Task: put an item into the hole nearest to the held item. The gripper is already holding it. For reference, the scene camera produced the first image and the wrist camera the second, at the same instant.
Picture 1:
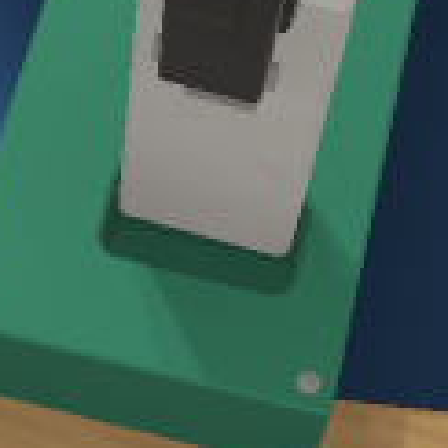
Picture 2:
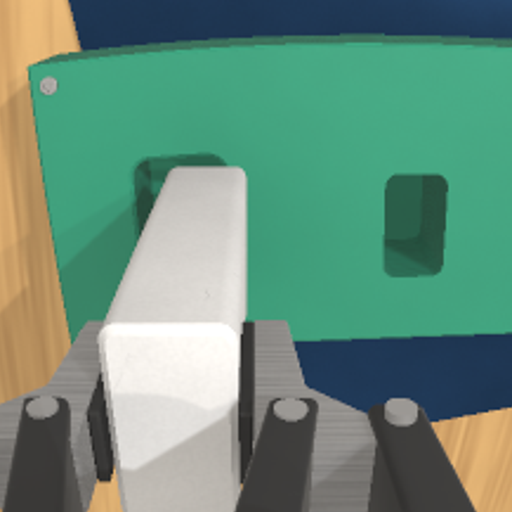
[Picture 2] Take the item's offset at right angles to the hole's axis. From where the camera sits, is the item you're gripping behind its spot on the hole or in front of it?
In front
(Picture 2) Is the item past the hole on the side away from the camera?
No
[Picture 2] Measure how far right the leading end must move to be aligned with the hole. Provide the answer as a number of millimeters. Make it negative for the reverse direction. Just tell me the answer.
-6.2
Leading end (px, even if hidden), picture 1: (211, 199)
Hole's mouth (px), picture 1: (204, 224)
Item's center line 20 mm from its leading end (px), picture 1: (221, 148)
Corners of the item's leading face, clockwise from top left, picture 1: (144, 145), (301, 187), (281, 255), (121, 211)
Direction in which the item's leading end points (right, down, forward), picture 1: [0.02, 0.51, 0.86]
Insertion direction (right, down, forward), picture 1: [0.02, 0.51, 0.86]
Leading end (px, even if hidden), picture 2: (208, 234)
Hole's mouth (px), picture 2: (184, 235)
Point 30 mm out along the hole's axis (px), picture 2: (171, 282)
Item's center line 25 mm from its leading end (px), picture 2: (201, 272)
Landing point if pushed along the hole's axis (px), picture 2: (208, 234)
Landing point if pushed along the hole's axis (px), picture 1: (211, 199)
